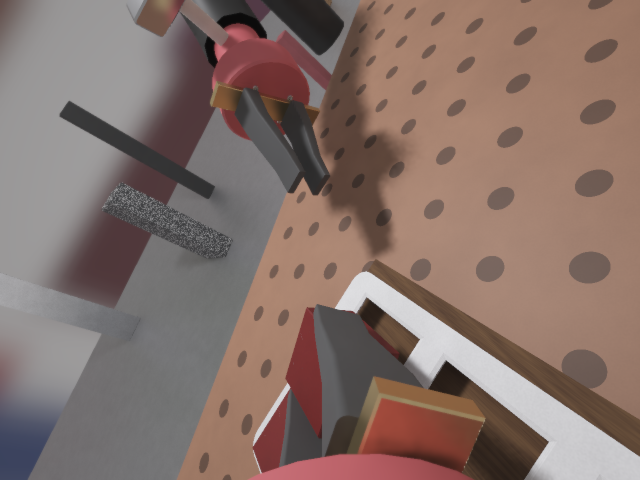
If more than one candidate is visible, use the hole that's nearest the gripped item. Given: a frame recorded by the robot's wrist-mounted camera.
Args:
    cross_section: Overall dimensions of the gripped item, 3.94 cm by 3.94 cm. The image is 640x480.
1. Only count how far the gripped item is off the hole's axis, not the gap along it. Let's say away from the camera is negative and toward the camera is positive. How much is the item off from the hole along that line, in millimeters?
+8 mm
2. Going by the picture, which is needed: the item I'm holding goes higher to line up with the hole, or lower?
higher
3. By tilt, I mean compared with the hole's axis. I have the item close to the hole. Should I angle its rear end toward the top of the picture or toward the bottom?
Top
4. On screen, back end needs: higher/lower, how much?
Higher, 16°
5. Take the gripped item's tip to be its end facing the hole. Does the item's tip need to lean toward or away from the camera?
It needs to lean away from the camera.
